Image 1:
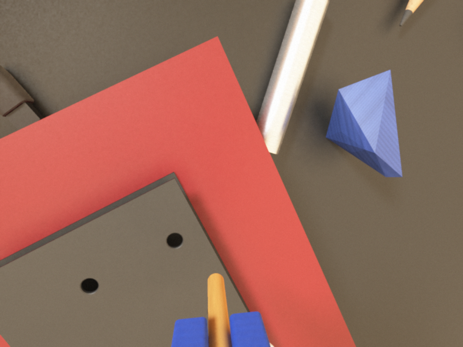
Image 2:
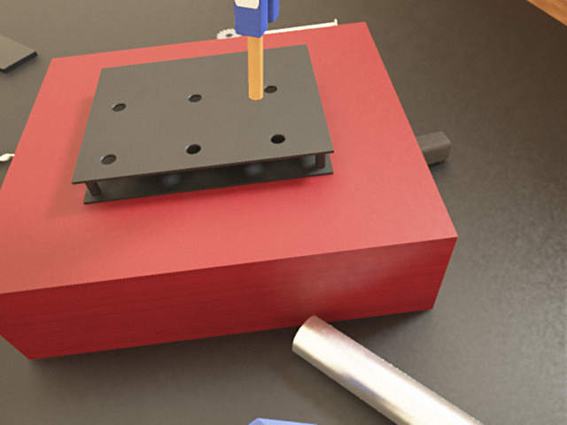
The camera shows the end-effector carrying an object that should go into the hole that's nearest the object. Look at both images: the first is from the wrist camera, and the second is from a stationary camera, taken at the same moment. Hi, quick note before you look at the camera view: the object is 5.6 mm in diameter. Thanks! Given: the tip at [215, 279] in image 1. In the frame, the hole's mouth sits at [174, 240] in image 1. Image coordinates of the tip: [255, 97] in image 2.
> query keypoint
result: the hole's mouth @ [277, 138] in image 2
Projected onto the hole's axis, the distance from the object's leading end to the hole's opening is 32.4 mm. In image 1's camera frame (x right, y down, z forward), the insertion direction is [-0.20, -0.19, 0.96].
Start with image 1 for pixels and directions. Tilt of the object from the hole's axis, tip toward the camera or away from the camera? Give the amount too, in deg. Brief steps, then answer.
If it were straight, the object would be seen about 31° from end-on
It's seen about 26° from end-on
Its tail end leans 31 - 26 = 5° toward the camera, so its tip points away from the camera
Final answer: Away, 5 degrees
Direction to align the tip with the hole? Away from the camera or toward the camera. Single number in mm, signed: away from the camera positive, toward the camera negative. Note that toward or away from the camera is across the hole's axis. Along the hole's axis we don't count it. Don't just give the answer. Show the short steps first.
Image 1: tip at [215, 279], hole at [174, 240]
Image 2: tip at [255, 97], hole at [277, 138]
Let g be the gap along the axis, d the offset away from image 1's camera, and s the offset to the right in image 1
s ≈ 12.8 mm
In image 1 it looks 14.6 mm out along the axis: 0.39 g + 0.92 d - 0.11 s = 14.6
In image 2 it looks 17.2 mm out along the axis: 0.76 g + 0.18 d - 0.63 s = 17.2
Solving: g = 32.4 mm, d = 3.7 mm
Final answer: -3.7
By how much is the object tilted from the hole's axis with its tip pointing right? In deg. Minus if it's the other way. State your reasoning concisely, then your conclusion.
Tip at [215, 279]
30 mm back along its center line: [219, 335]
If it were straight, that would be at [233, 340]
The difference has a component of 12.6 px left
At about 3.97 px/mm, that's 12.6 / 3.97 = 3.2 mm
Its tail end leans asin(3.2 / 30) = 6° that way, so its tip points right
Final answer: +6
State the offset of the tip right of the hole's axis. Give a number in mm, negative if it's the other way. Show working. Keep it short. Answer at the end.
Tip at [215, 279], hole at [174, 240]
Gap along the axis ≈ 32.4 mm
Pushed straight in, it lands at [204, 242]
Its miss has a component of 29.4 px right
Scale that way ≈ 2.3 px/mm
Offset = 29.4 / 2.3 = 12.8 mm
Final answer: +12.8
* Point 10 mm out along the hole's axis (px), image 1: [175, 250]
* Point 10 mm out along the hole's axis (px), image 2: [276, 122]
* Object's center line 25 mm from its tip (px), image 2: [255, 38]
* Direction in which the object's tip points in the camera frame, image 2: [-0.03, 0.71, 0.70]
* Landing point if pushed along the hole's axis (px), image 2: [263, 156]
